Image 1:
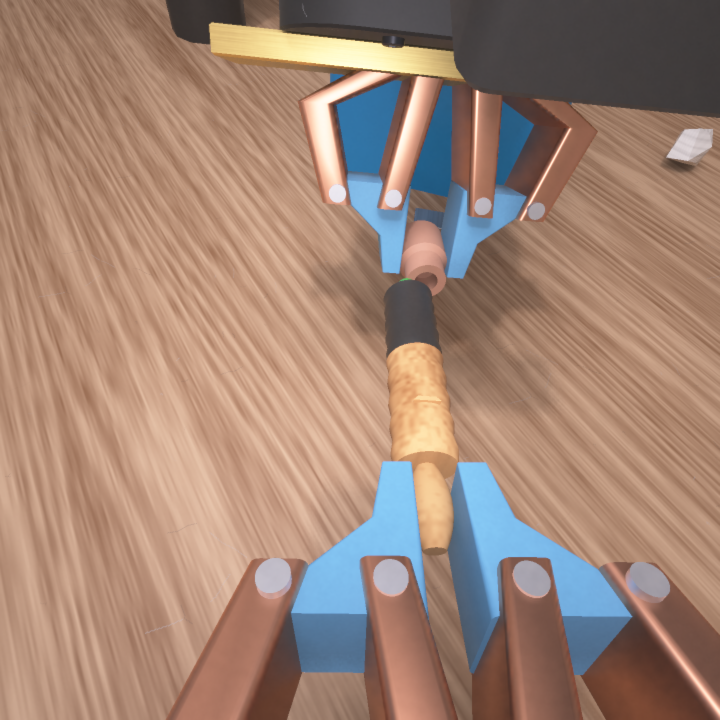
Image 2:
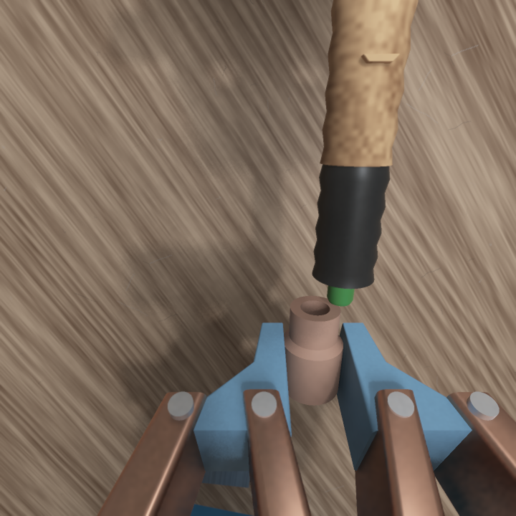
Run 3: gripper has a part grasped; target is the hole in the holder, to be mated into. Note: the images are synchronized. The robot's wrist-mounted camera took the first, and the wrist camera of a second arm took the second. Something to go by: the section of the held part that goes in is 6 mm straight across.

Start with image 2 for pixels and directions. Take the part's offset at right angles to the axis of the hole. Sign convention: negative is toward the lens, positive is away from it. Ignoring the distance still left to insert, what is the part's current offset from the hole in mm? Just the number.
2
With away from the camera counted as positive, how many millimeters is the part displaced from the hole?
2 mm
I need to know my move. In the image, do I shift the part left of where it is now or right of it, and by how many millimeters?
Left of it, 5 mm
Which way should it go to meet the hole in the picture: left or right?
Left
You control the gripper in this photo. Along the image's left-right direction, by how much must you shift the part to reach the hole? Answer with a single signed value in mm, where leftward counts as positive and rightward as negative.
+5 mm
